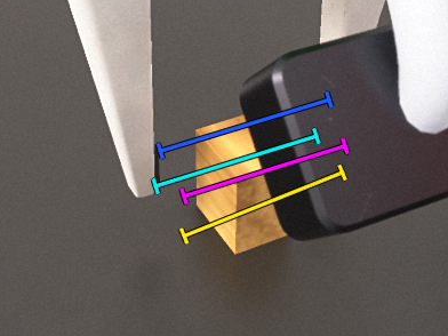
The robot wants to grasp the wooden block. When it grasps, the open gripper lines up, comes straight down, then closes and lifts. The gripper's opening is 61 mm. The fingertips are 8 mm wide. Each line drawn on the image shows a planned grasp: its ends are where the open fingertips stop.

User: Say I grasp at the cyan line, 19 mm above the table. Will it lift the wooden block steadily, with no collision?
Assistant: Yes
